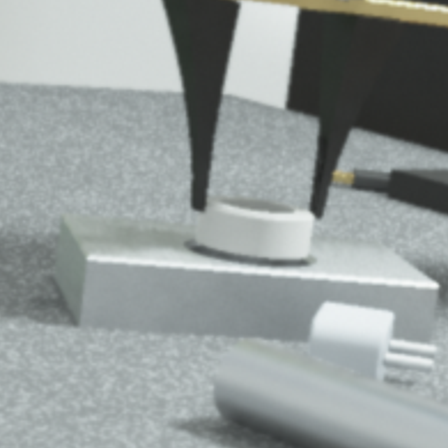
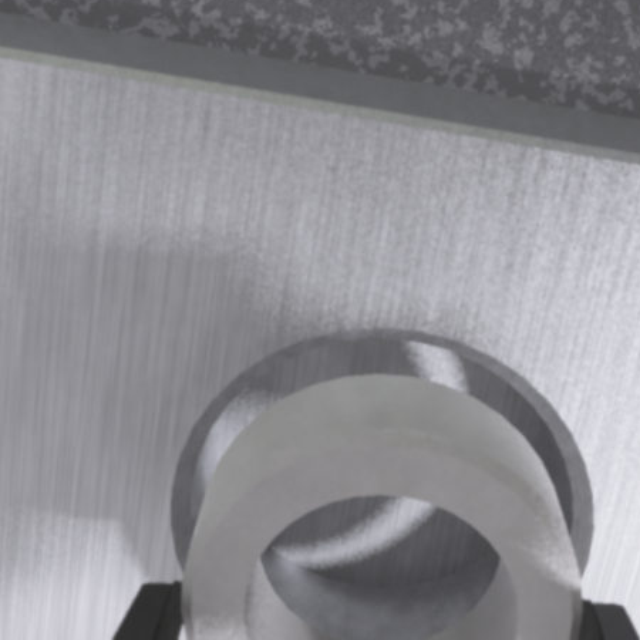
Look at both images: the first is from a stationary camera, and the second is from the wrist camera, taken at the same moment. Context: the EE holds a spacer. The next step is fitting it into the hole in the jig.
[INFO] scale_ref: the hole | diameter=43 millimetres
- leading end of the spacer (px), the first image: [252, 246]
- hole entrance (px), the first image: [250, 252]
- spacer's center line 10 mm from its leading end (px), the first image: [255, 218]
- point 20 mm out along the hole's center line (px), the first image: [257, 196]
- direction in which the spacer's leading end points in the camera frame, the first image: [-0.16, 0.98, 0.15]
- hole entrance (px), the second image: [379, 525]
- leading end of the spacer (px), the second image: [379, 541]
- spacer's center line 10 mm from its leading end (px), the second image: [380, 592]
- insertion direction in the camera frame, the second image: [0.06, -0.33, 0.94]
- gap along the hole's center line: 2.2 mm
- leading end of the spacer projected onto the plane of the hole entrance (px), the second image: [379, 530]
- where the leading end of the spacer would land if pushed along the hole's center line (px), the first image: [251, 252]
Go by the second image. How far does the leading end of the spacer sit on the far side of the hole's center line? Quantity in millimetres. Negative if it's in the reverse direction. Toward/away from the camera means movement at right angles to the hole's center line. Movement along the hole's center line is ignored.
0.7
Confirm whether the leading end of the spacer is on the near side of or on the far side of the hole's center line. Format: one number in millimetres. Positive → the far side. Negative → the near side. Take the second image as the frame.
0.7
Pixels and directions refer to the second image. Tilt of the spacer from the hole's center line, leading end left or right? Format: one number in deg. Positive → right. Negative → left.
-1
